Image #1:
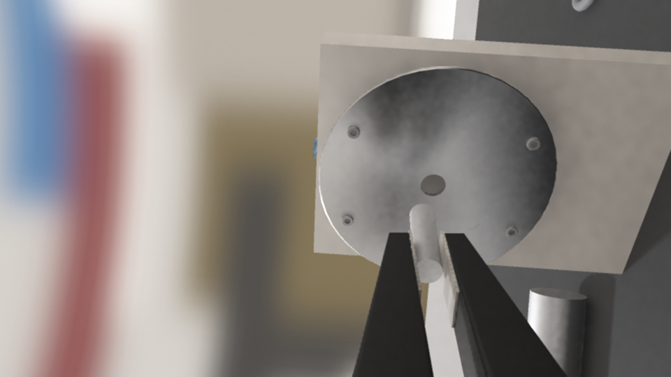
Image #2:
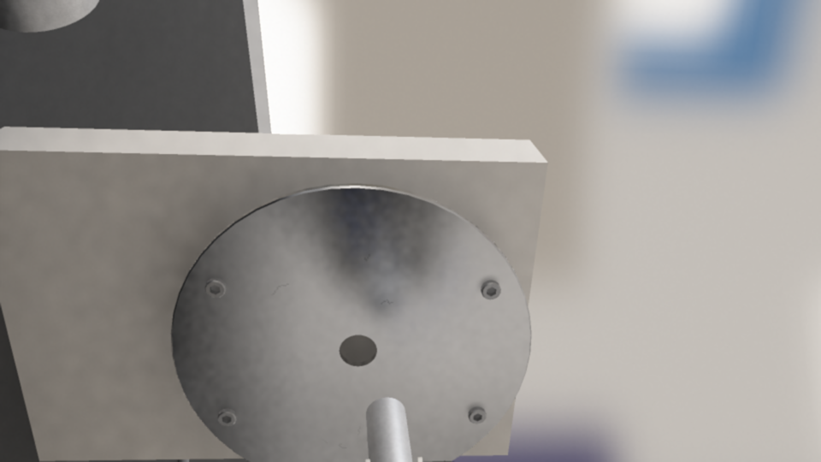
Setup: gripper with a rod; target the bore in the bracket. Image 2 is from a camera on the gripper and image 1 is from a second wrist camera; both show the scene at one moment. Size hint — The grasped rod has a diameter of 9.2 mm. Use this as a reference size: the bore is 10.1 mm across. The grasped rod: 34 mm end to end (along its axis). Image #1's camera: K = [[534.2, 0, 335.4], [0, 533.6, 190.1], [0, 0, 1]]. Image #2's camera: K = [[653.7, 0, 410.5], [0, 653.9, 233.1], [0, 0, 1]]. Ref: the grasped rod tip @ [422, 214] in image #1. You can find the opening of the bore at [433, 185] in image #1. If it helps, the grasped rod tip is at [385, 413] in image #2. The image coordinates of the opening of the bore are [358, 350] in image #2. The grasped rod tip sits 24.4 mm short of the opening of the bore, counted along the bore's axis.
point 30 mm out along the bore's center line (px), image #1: [441, 225]
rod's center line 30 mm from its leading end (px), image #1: [427, 263]
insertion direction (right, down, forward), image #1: [0.05, -0.49, 0.87]
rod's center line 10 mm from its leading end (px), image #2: [388, 443]
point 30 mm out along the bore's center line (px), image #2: [357, 428]
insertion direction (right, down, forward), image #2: [-0.06, -0.42, 0.91]
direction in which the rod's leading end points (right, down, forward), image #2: [-0.10, -0.42, 0.90]
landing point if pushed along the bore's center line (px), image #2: [382, 352]
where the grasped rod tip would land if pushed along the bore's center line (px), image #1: [417, 182]

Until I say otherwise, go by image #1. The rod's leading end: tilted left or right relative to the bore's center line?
right

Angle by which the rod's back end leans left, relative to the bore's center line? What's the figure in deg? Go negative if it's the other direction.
+2.1

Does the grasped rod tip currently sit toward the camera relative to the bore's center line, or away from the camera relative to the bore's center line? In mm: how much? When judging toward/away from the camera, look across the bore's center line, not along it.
toward, 2 mm

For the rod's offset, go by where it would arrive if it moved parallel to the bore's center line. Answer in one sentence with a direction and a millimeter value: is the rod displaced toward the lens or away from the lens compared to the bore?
It is displaced 2 mm toward the lens.

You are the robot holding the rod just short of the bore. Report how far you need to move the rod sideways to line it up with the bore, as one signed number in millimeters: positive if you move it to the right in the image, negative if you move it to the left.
+6 mm
